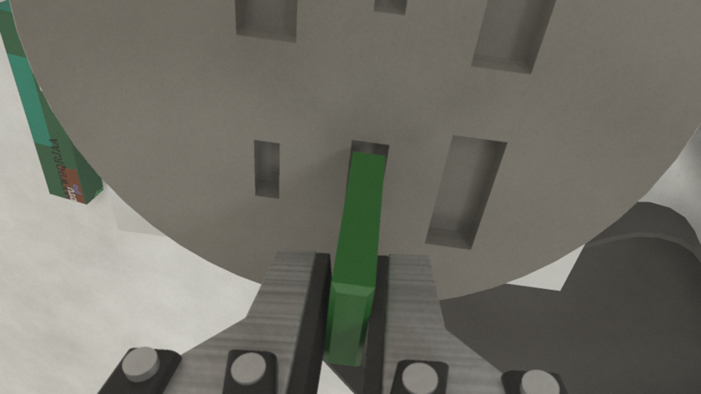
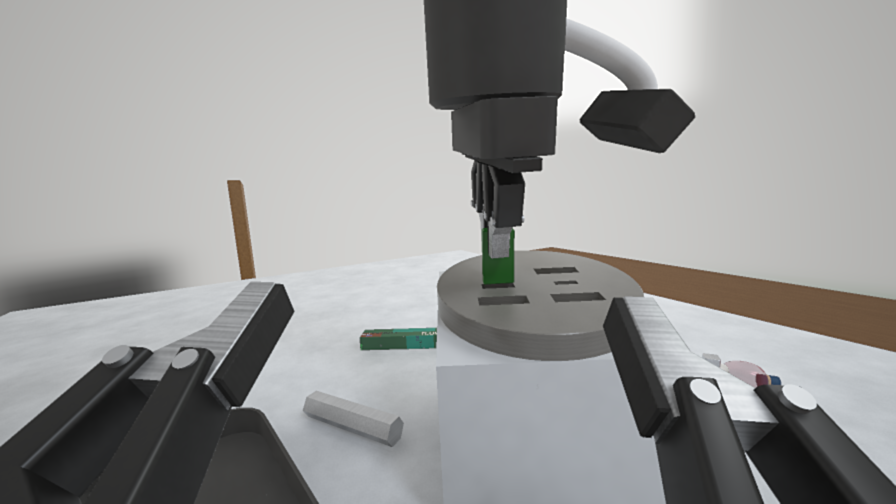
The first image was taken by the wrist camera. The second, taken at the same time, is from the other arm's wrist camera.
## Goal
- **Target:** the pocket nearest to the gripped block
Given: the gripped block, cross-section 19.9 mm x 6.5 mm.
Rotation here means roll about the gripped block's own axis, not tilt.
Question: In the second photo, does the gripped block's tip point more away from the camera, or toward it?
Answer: away

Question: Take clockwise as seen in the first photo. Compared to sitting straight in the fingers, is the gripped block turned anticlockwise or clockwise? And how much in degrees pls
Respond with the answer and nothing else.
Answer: 8° clockwise

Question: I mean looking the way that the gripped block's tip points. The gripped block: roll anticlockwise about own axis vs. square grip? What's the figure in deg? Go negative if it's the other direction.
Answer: -8

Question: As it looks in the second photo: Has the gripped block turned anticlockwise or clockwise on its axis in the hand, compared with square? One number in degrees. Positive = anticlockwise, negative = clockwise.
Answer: -8
